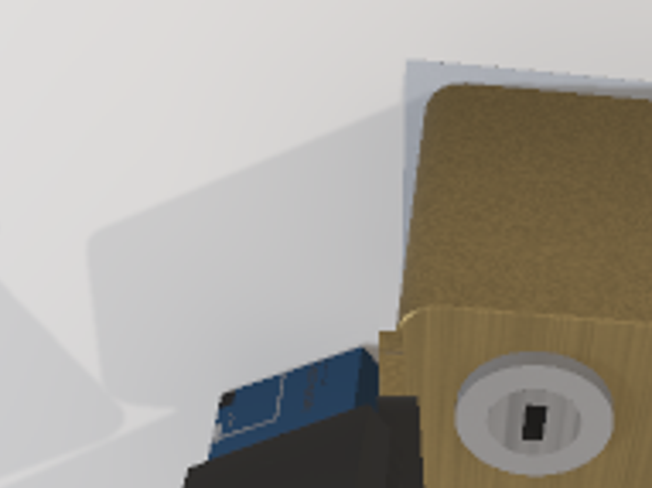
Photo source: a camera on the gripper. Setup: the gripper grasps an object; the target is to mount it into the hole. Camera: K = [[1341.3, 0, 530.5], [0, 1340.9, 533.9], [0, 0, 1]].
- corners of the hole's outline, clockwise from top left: (525, 404), (547, 406), (542, 440), (521, 439)
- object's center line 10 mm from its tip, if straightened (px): (381, 403)
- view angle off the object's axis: 35°
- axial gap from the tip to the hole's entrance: 1.12 cm
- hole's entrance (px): (534, 422)
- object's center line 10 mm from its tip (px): (392, 394)
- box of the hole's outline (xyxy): [521, 404, 547, 440]
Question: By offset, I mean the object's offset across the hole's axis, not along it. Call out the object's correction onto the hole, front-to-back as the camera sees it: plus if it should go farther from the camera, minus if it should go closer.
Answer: +22.9 mm
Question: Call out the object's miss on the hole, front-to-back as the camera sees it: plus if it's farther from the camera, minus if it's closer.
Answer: -22.9 mm
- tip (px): (390, 338)
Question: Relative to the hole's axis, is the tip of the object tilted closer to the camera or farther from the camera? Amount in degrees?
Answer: farther, 8°
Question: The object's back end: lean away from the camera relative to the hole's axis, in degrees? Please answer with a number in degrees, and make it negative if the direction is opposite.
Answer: -8
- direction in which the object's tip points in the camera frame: [-0.10, -0.68, 0.72]
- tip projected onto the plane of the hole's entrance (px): (399, 272)
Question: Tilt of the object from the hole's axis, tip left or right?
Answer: left
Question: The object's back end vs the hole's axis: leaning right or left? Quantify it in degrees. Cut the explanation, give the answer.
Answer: right, 6°
